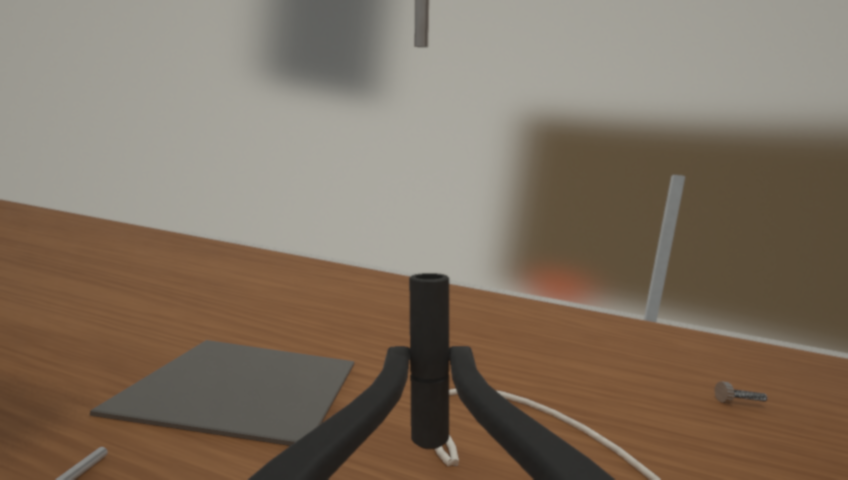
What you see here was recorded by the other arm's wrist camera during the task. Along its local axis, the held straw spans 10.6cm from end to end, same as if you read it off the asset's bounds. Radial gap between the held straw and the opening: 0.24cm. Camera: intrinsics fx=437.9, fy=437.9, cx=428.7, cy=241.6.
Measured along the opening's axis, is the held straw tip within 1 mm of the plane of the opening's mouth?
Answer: No
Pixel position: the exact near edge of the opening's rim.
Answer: (429, 279)
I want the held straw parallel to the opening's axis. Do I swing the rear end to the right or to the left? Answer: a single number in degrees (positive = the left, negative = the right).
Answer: 2
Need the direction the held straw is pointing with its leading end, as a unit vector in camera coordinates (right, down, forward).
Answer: [-0.02, 0.95, 0.32]
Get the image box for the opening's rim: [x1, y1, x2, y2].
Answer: [415, 273, 443, 279]
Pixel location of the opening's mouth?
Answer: (429, 276)
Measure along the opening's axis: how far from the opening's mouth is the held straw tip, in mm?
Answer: 68 mm
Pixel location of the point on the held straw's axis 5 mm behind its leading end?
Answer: (421, 27)
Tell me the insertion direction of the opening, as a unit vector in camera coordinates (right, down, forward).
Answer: [0.01, 0.99, 0.13]
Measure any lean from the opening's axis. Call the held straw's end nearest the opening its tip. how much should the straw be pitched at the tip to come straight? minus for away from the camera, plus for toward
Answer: +12°
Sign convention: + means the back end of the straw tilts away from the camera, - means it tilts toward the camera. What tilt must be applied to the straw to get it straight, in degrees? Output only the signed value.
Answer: +12
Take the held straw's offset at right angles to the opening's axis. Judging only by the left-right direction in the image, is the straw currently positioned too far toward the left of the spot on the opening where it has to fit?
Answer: Yes
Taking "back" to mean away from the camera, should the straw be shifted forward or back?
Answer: back
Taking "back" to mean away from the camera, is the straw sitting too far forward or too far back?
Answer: too far forward
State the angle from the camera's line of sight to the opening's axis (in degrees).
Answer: 78°
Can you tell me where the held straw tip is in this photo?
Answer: (421, 46)
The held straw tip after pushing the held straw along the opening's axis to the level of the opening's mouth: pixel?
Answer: (422, 278)
